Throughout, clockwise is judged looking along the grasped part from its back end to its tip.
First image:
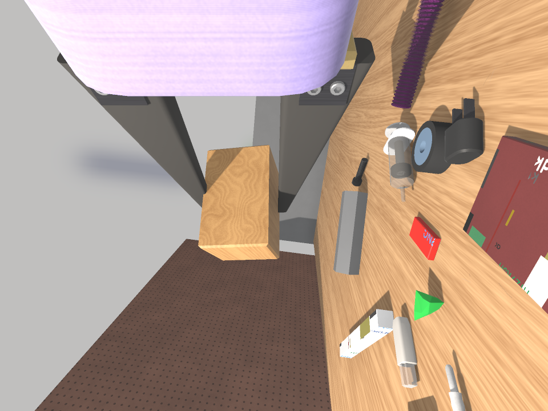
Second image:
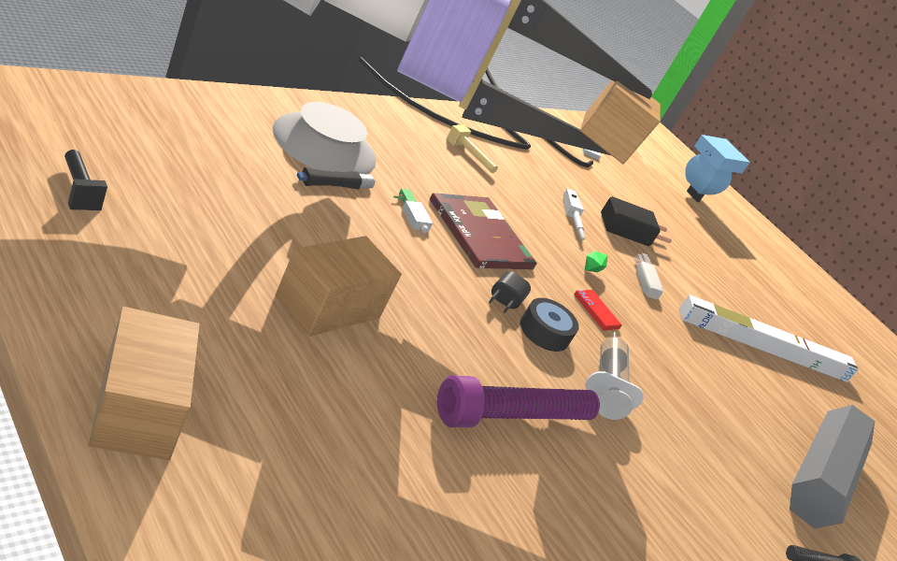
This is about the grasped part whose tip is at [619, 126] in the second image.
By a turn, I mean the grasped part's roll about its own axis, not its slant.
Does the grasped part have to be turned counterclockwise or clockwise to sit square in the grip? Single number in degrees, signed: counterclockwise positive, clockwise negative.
-9.7
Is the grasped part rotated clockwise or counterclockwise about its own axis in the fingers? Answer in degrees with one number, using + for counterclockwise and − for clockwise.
9.7
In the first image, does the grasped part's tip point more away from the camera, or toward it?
away
